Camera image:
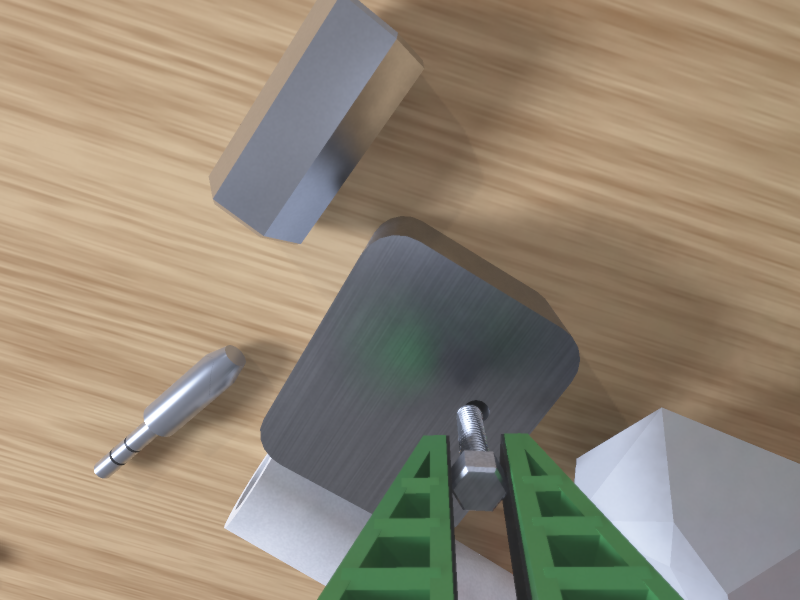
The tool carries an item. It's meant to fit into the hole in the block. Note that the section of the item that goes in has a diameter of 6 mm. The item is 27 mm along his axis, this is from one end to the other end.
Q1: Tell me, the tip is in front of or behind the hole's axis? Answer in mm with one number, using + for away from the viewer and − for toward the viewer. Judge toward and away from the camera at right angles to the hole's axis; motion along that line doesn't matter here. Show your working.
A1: Tip at [469, 415], hole at [476, 412]
Gap along the axis ≈ 8.8 mm
Pushed straight in, it lands at [466, 397]
Its miss has a component of 15.7 px toward the viewer
Scale that way ≈ 3.64 px/mm
Offset = 15.7 / 3.64 = 4.3 mm
Final answer: -4.3
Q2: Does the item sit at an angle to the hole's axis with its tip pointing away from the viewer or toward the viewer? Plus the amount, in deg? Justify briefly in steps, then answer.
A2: If it were straight, the item would be seen about 30° from end-on
It's seen about 30° from end-on
Its tail end leans 30 - 30 = 0°
Final answer: 0°
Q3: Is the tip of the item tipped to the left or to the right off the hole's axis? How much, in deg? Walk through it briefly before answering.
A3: Tip at [469, 415]
20 mm back along its center line: [476, 468]
If it were straight, that would be at [476, 468]
The difference has a component of 0.0 px to the right
At about 5.24 px/mm, that's 0.0 / 5.24 = 0.0 mm
Its tail end leans asin(0.0 / 20) = 0° that way
Final answer: 0°
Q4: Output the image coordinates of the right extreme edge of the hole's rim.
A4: [489, 410]
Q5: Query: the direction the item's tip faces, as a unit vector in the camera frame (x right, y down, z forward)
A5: [0.06, -0.30, 0.95]
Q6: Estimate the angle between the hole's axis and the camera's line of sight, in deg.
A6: 30
